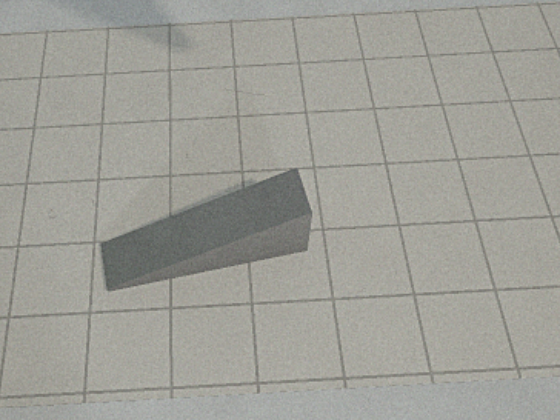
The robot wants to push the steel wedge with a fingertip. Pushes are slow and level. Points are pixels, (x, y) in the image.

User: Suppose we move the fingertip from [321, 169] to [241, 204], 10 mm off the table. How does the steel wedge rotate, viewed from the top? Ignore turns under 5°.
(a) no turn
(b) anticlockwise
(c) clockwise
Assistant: a
